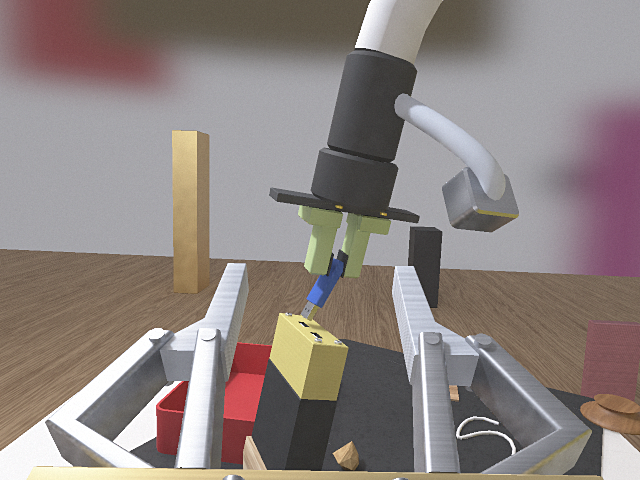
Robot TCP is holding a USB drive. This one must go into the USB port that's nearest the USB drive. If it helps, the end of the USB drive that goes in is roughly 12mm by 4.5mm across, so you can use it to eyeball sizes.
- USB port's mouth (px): (303, 324)
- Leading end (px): (305, 318)
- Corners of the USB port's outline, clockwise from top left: (297, 321), (303, 322), (310, 327), (303, 326)
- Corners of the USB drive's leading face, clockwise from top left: (300, 314), (304, 317), (311, 321), (306, 319)
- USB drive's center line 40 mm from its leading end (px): (333, 270)
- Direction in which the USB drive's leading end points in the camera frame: [-0.50, 0.86, -0.11]
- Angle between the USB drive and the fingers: 26°
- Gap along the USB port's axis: 5 mm
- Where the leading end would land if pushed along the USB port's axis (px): (304, 324)
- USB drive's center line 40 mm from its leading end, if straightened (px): (317, 264)

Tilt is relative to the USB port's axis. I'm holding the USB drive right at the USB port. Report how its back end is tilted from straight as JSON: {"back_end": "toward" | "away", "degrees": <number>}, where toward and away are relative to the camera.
{"back_end": "away", "degrees": 9}

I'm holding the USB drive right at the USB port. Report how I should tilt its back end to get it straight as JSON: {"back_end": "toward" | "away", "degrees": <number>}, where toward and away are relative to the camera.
{"back_end": "toward", "degrees": 9}

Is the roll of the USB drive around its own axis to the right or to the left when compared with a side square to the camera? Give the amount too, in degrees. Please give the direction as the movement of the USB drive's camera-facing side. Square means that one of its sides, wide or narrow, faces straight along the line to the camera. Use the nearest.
Hard to tell from this view: probably between 19° right and 48° right. A closer look or another angle would help.

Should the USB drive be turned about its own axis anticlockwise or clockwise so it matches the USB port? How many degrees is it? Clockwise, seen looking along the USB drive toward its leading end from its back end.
Can't tell exactly from this view: somewhere between 23° clockwise and 6° anticlockwise. I'd look again from closer, or from another side.

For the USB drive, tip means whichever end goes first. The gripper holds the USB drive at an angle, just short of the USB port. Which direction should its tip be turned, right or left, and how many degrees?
Right, 18 degrees

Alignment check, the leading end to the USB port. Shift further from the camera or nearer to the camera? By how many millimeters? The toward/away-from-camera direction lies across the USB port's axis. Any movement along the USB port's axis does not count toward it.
Hard to tell from this view: somewhere between 11 mm nearer and 3 mm further. A closer look or another angle would help.
